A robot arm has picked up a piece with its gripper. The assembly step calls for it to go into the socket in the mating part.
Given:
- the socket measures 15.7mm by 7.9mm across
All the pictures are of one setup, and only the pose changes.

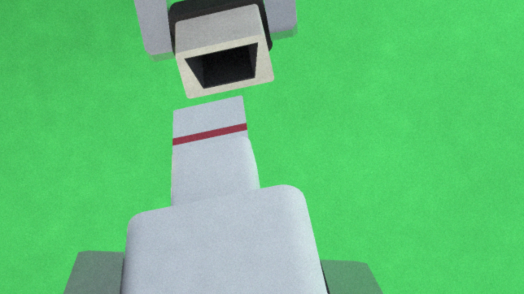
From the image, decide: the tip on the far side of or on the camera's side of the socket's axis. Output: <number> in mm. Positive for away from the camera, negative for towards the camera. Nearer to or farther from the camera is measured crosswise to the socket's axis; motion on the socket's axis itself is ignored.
-1.5
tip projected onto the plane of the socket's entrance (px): (207, 62)

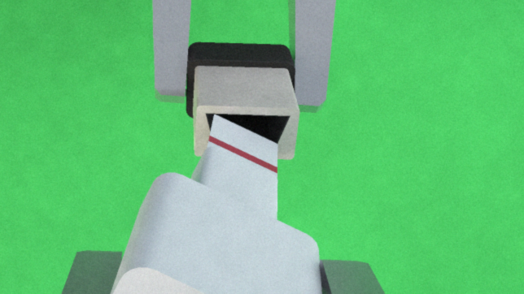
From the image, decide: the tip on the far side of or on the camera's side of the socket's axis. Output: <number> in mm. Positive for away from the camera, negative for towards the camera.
0.5
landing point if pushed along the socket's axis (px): (238, 136)

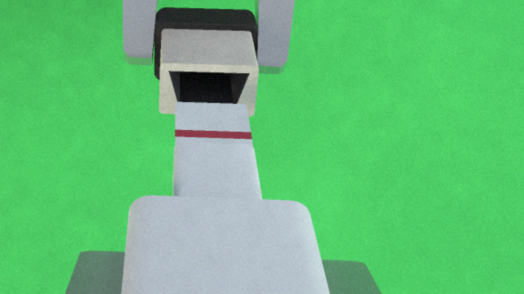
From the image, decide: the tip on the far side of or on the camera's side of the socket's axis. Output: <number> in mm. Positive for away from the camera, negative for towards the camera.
0.0
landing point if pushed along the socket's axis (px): (207, 90)

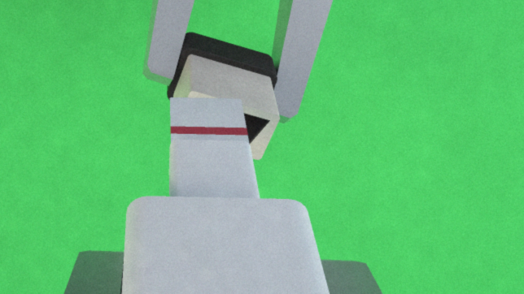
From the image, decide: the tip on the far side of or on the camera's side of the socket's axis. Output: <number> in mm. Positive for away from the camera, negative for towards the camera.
-10.4
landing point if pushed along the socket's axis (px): (202, 85)

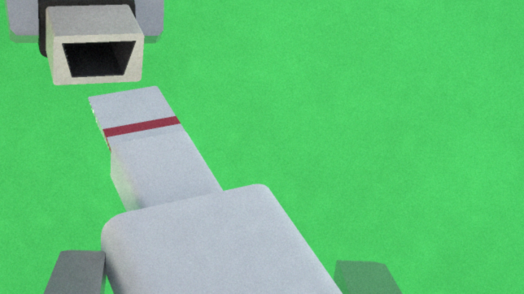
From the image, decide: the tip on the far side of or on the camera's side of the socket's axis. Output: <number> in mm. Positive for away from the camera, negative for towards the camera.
-3.1
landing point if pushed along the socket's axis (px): (99, 45)

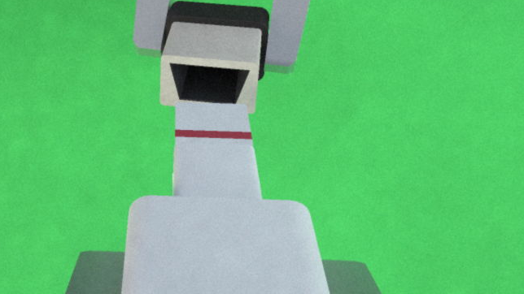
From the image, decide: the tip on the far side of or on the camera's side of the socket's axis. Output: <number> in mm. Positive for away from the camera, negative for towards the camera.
0.7
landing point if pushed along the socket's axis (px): (214, 88)

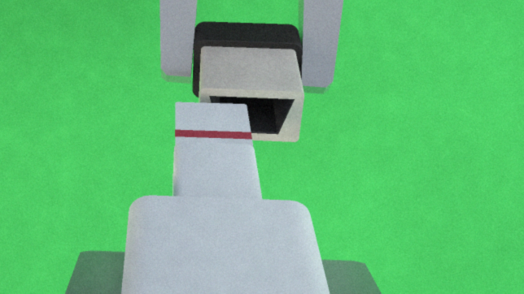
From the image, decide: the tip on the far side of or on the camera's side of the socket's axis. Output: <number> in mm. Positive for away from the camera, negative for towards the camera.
-1.9
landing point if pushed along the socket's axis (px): (209, 108)

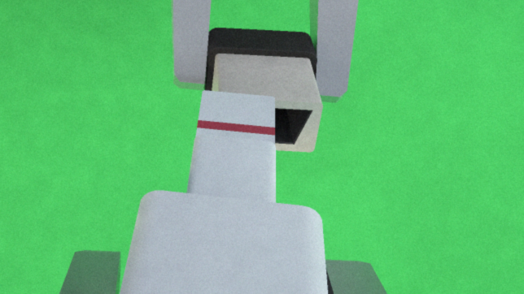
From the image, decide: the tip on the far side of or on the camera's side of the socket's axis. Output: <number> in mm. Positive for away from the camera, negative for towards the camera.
-6.0
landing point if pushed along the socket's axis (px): (237, 103)
